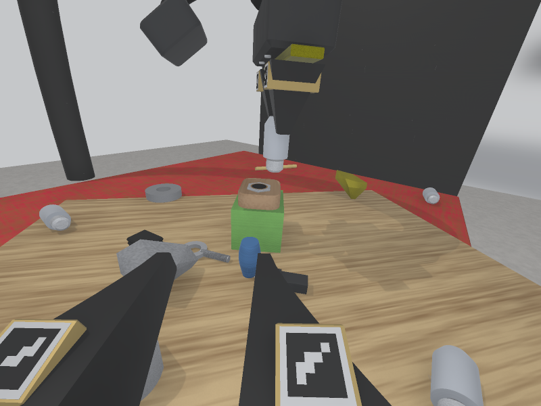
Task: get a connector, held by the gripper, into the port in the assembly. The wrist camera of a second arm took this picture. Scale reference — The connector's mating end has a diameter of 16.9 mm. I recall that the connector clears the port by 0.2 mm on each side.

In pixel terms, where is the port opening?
(259, 186)
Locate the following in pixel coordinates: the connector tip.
(274, 170)
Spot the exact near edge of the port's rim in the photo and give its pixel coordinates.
(258, 188)
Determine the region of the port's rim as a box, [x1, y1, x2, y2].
[251, 183, 266, 188]
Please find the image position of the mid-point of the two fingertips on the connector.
(279, 132)
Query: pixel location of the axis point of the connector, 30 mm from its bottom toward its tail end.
(276, 139)
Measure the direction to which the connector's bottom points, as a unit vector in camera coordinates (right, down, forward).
[-0.06, 0.91, 0.41]
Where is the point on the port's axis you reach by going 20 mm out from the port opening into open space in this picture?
(259, 169)
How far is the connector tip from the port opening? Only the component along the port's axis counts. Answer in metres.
0.0277 m
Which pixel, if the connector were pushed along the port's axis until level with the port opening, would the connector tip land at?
(272, 196)
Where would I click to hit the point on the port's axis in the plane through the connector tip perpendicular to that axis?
(260, 162)
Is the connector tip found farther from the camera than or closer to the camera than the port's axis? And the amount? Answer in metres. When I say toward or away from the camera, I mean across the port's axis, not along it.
Can't tell exactly from this view: probably between 0.0410 m closer and 0.0260 m closer. I'd look again from closer, or from another side.
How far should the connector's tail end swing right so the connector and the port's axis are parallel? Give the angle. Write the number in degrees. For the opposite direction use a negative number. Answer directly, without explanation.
0
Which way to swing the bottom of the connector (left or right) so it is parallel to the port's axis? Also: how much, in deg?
0°
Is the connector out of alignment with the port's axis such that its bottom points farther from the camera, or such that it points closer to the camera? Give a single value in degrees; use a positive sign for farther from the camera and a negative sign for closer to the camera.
0
